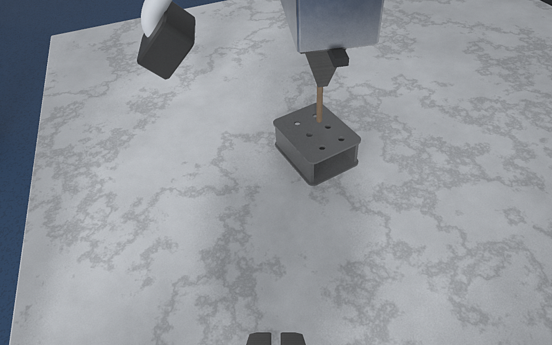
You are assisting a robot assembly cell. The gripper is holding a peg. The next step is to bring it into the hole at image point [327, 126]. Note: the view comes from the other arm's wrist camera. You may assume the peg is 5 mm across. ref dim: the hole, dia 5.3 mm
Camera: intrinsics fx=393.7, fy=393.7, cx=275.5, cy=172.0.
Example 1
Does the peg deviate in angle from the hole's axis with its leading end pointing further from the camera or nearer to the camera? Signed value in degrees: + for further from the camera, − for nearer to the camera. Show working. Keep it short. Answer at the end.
If it were straight, the peg would be seen about 51° from end-on
It's seen about 51° from end-on
Its top leans 51 - 51 = 0°
So: 0
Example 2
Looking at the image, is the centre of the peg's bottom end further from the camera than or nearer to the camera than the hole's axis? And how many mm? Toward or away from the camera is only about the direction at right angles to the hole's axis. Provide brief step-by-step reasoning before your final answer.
Leading end at [319, 122], hole at [327, 126]
Gap along the axis ≈ 6.2 mm
Pushed straight in, it lands at [319, 127]
Its miss has a component of 1.3 px nearer to the camera
Scale that way ≈ 0.74 px/mm
Offset = 1.3 / 0.74 = 1.8 mm
So: nearer, 1.8 mm
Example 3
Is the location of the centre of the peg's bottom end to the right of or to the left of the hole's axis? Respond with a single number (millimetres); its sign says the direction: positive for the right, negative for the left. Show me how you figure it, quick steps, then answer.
Leading end at [319, 122], hole at [327, 126]
Gap along the axis ≈ 6.2 mm
Pushed straight in, it lands at [319, 127]
Its miss has a component of 8.8 px to the left
Scale that way ≈ 1.15 px/mm
Offset = 8.8 / 1.15 = 7.7 mm
So: -7.7
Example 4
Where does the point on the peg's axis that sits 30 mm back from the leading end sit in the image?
[319, 92]
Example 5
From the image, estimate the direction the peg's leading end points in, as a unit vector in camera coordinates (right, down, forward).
[0.06, 0.69, 0.72]
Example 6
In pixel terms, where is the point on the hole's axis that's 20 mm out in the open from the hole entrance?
[328, 108]
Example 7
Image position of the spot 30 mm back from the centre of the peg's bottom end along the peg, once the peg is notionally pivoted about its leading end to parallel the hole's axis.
[319, 92]
